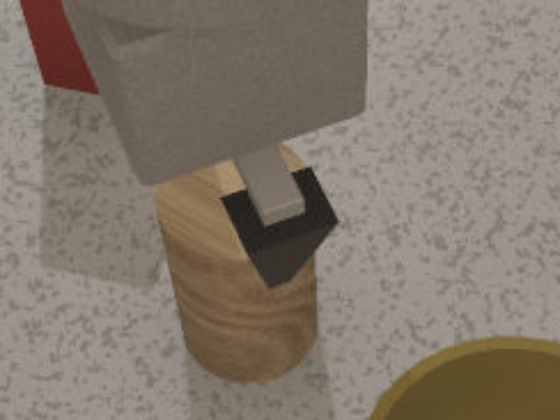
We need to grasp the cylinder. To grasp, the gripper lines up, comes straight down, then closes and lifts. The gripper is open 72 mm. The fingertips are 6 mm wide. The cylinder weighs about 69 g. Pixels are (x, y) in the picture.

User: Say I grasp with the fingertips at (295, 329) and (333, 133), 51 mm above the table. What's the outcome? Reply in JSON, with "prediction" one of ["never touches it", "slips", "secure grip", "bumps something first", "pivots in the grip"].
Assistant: {"prediction": "slips"}
